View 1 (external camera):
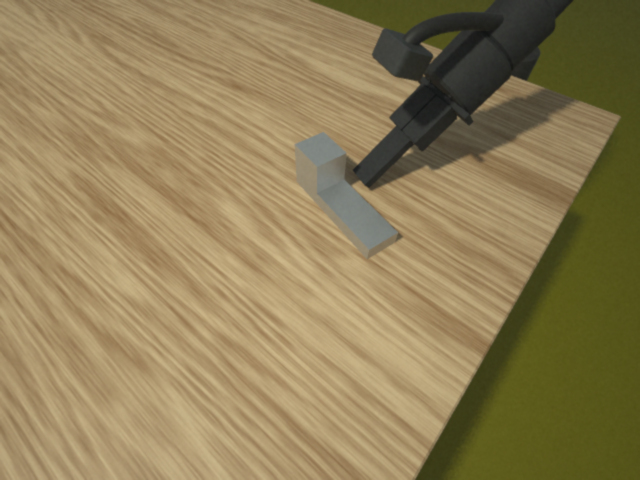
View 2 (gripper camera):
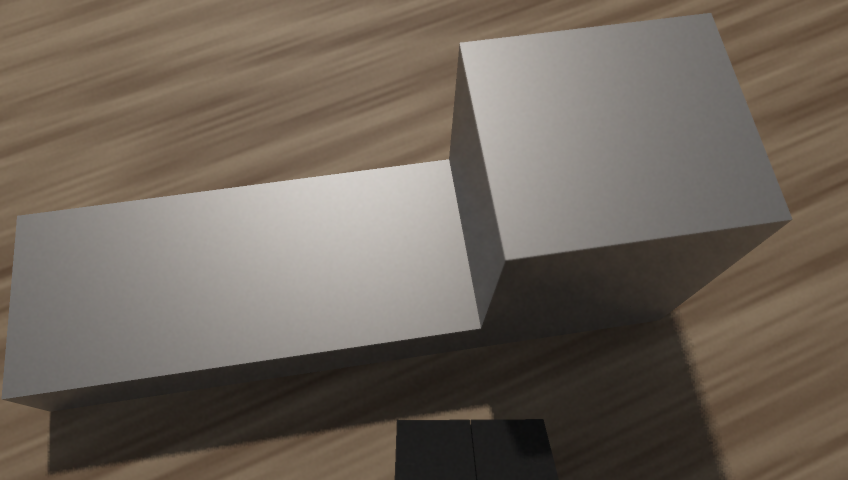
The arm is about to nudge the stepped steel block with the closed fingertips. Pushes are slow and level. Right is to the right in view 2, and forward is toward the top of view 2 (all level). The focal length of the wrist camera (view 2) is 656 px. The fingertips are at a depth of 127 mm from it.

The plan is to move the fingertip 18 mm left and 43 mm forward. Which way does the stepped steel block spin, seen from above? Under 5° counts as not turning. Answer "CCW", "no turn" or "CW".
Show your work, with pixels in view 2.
The push goes from [469, 440] to [379, 234].
In view 2, it goes mostly up.
The center of mass is at [437, 238]. Projected to the push's height, it's at [436, 253].
The push's line passes left of the center of mass.
Pushing up, left of the center of mass, turns it clockwise.
Answer: CW

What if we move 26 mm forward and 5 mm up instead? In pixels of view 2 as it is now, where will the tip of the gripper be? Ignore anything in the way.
[467, 305]
